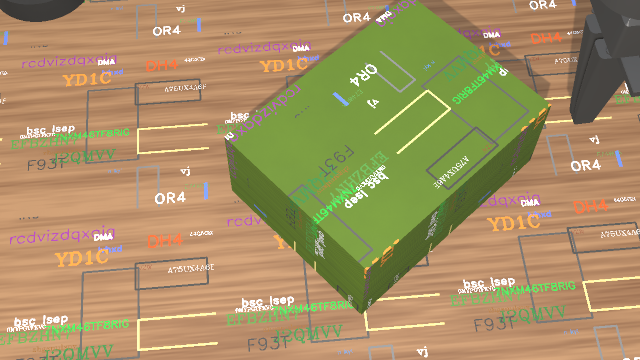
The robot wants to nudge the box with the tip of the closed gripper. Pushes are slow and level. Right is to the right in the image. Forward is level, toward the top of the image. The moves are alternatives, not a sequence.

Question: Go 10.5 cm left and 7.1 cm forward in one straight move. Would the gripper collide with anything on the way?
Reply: Yes

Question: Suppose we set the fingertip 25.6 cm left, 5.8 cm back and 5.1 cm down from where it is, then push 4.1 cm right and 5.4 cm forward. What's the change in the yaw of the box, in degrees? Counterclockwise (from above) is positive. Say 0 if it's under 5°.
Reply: -19

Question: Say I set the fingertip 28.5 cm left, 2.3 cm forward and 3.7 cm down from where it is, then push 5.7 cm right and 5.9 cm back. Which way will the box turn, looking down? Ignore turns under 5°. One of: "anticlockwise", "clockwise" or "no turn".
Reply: anticlockwise

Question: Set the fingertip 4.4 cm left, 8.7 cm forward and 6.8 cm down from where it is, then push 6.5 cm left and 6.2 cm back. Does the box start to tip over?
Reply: No.

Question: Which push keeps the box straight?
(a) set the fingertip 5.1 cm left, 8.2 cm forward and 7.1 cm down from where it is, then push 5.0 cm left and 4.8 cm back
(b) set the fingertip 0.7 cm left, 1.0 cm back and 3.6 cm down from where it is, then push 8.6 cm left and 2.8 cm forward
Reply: (a)

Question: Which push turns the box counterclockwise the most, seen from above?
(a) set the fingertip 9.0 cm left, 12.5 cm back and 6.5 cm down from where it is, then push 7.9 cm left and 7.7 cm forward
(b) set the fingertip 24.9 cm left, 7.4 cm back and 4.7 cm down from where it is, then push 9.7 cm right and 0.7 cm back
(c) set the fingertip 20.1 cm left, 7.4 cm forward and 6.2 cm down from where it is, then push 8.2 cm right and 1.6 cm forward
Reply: (b)

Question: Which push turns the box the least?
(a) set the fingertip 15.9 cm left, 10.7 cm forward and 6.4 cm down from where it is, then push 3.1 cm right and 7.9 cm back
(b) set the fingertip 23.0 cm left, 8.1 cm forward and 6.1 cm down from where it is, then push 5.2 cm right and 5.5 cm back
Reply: (b)

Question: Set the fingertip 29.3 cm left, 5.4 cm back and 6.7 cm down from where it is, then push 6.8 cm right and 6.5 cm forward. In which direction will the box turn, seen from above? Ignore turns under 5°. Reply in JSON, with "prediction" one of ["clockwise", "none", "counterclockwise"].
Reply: {"prediction": "clockwise"}

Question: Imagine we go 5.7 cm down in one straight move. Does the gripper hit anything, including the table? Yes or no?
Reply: No

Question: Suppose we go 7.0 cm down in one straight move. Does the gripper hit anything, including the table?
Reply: No.
